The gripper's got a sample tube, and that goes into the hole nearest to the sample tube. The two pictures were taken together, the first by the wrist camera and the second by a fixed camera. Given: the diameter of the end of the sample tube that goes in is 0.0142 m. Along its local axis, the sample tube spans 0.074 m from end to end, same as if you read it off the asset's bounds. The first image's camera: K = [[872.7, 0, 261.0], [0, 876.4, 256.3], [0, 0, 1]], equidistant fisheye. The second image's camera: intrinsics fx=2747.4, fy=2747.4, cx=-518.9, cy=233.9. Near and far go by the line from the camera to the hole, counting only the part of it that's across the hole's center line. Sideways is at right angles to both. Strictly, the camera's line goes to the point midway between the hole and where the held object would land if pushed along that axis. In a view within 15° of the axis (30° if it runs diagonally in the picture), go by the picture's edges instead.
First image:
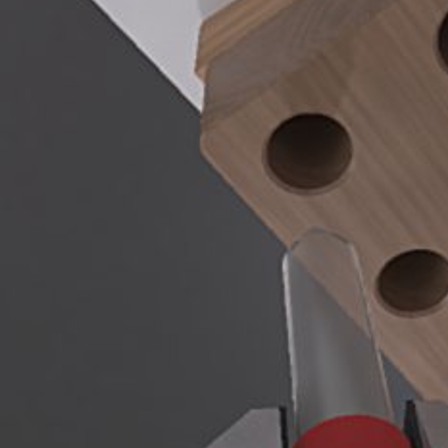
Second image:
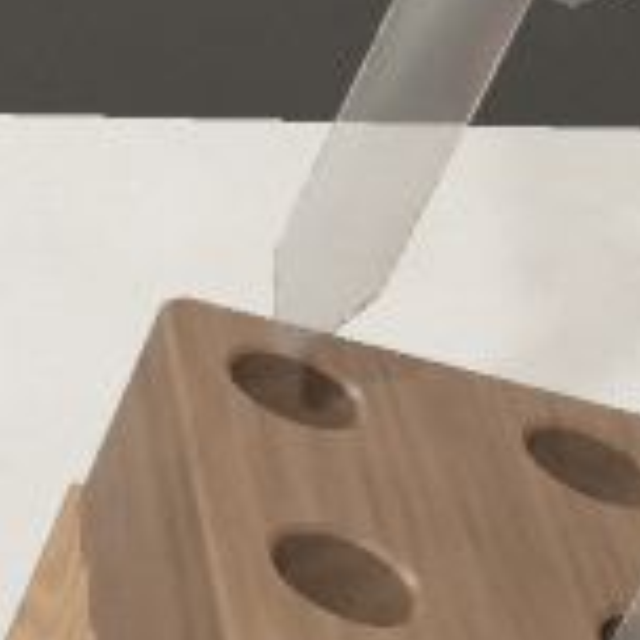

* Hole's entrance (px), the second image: [296, 385]
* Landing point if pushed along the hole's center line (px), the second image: [258, 414]
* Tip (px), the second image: [287, 351]

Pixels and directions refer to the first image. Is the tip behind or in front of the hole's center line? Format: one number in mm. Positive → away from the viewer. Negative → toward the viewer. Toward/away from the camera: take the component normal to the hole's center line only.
12

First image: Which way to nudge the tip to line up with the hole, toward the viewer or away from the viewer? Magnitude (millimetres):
12 mm toward

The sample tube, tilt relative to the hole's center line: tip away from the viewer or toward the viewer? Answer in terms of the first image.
Away

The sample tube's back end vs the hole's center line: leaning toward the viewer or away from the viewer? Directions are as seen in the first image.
Toward
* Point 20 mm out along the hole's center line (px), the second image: [354, 261]
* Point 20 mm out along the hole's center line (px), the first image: [317, 206]
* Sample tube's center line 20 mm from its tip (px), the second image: [352, 219]
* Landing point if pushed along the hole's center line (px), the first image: [312, 205]
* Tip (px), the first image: [315, 232]
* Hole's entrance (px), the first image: [310, 154]

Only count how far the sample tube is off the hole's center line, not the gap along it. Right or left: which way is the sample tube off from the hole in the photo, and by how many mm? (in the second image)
Left, 3 mm

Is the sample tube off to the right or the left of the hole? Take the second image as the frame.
It's off to the left.
